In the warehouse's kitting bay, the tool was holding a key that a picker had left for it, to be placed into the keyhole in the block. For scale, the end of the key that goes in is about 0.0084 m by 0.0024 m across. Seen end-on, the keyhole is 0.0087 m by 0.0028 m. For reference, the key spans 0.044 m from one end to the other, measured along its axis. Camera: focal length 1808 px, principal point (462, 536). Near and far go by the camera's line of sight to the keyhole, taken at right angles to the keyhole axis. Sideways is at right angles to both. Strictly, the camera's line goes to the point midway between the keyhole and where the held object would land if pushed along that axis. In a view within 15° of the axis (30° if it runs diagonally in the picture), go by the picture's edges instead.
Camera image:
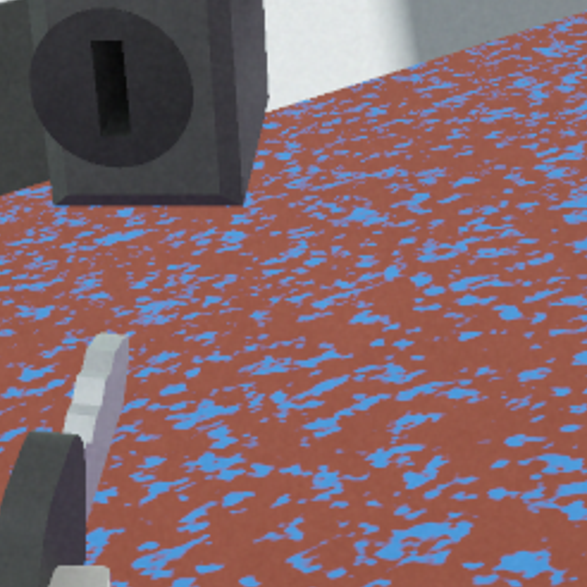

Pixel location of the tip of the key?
(115, 346)
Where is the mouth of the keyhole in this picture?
(111, 89)
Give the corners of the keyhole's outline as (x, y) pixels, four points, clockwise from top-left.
(90, 40), (122, 40), (131, 137), (101, 137)
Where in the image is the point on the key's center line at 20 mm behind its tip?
(74, 468)
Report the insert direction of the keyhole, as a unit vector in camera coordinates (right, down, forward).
[-0.01, -0.53, 0.85]
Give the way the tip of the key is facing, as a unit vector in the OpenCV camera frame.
[0.01, -0.59, 0.81]
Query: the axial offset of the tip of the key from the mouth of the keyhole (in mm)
6.5
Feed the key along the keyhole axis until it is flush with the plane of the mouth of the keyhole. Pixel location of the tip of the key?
(125, 315)
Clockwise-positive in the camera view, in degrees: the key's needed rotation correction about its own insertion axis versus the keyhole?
-6°
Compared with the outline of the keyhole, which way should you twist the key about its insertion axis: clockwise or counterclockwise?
Twist it counterclockwise.
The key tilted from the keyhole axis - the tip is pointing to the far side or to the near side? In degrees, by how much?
4° to the near side
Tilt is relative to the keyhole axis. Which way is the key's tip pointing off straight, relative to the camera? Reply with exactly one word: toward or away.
toward
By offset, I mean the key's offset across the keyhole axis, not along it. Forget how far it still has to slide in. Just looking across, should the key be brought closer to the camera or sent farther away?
closer
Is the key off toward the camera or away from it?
away
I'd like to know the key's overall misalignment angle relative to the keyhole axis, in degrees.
4
